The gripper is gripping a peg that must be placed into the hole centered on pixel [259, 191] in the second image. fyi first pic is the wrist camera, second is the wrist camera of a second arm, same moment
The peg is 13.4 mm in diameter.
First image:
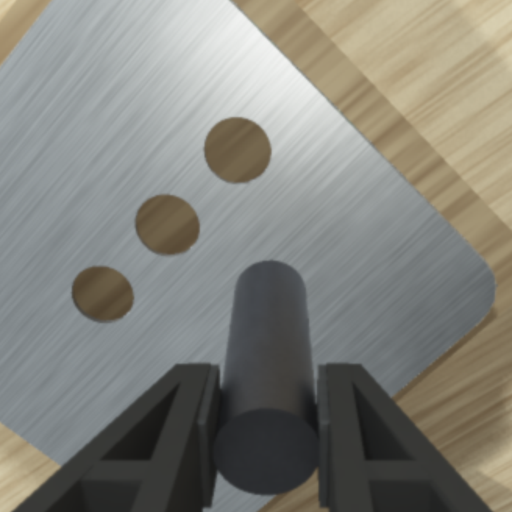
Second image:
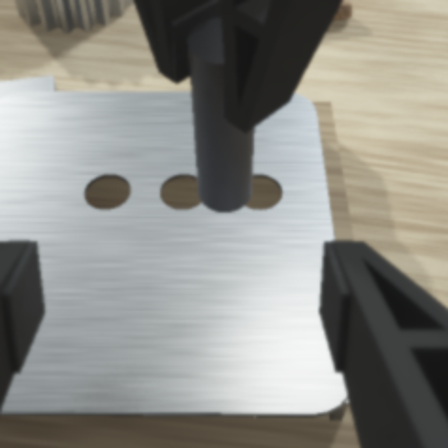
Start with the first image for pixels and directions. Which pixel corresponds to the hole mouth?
(237, 151)

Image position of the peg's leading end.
(270, 293)

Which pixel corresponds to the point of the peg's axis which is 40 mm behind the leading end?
(267, 418)

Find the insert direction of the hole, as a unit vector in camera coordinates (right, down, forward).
[0.00, -0.38, 0.93]

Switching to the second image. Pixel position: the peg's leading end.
(224, 190)

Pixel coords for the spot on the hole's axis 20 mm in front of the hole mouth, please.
(262, 144)

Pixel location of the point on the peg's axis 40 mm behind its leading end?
(223, 69)

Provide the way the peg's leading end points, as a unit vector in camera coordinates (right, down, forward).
[0.03, 0.61, 0.79]

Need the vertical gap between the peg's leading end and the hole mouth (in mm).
25.1 mm

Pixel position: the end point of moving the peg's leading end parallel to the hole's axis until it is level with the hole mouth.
(224, 248)

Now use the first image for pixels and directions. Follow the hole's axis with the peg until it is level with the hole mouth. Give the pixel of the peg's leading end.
(275, 250)

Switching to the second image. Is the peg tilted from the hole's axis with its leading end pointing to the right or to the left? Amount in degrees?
right, 1°

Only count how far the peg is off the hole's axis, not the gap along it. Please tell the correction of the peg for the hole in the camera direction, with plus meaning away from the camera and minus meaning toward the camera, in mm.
+21.1 mm

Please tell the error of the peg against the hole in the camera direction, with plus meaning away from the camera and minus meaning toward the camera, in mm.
-21.1 mm

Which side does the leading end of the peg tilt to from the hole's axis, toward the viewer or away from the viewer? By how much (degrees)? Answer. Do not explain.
away, 3°

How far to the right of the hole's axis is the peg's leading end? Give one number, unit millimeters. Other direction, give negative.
-9.2

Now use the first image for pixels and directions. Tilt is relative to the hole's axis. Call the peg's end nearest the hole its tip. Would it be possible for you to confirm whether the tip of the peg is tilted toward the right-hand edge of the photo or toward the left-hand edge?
It is tilted toward the left-hand edge.

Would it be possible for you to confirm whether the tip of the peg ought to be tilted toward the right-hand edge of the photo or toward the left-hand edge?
It ought to be tilted toward the right-hand edge.
